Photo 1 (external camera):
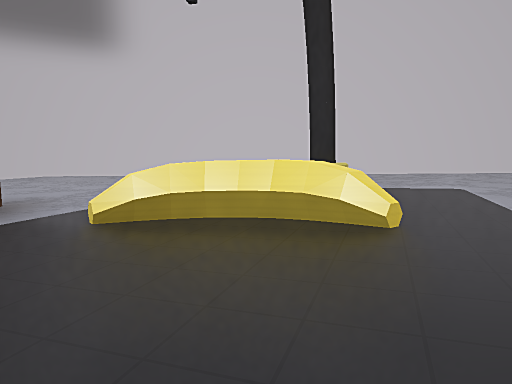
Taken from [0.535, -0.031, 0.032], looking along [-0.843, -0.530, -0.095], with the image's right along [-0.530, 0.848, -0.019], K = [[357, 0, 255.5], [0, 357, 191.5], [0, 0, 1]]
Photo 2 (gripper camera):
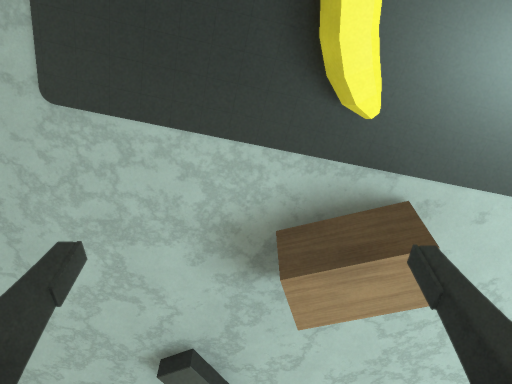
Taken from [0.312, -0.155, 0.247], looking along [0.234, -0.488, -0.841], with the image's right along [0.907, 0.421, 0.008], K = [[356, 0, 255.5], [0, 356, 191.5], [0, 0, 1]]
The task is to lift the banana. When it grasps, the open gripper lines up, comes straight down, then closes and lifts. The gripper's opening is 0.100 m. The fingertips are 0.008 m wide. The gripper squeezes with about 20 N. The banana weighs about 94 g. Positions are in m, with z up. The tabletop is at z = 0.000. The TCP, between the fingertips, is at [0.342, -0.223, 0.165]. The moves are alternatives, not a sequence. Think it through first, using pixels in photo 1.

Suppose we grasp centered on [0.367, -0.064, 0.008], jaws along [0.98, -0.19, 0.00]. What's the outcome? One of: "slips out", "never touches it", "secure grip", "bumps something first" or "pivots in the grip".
Open fingertips: [335, 224] and [428, 197]
Their height above the table: 0.008 m
Way in: clear.
The fingers overlap it by 0.006 m from their tips.
They meet a corner or a slope.
That's too steep for friction to hold.
Answer: slips out

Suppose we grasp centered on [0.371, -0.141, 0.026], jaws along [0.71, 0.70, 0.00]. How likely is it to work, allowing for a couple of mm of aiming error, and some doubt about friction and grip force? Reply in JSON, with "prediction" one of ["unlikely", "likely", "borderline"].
Open fingertips: [232, 166] and [268, 171]
Their height above the table: 0.026 m
Way in: clear.
The fingers overlap it by 0.005 m from their tips.
They meet a corner or a slope.
That's too steep for friction to hold.
Answer: {"prediction": "unlikely"}

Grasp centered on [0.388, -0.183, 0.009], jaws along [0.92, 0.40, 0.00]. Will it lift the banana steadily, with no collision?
Open fingertips: [125, 212] and [195, 191]
Their height above the table: 0.009 m
Way in: clear.
The fingers overlap it by 0.021 m from their tips.
Width at the pads: 0.036 m
Once gripped, the pads press on it about 15° from head-on.
Weight: about 94 g
Center of mass: [241, 190], 0.043 m horizontally from the middle of where it's gripped
The pads can hold that.
Answer: Yes.
